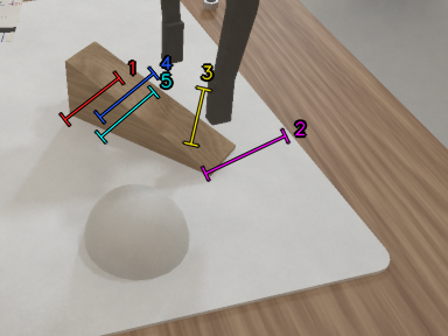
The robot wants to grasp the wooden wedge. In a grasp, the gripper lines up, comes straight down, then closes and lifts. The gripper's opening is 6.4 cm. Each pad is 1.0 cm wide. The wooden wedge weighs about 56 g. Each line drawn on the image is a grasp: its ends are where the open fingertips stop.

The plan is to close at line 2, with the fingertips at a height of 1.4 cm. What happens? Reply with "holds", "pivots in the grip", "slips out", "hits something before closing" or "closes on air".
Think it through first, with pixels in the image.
Open fingertips: [205, 173] and [285, 136]
Way in: clear.
Between the pads: nothing. They close 3.1 cm to the side of it.
Answer: closes on air
